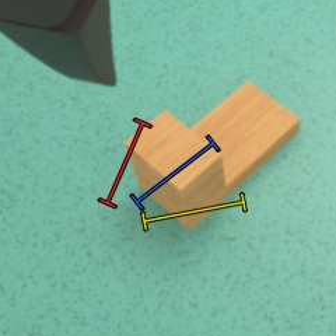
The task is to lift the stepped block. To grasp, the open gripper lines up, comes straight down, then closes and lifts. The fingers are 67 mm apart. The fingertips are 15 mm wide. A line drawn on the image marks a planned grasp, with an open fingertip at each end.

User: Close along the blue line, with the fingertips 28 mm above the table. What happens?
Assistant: It's held firmly, and lifts cleanly.
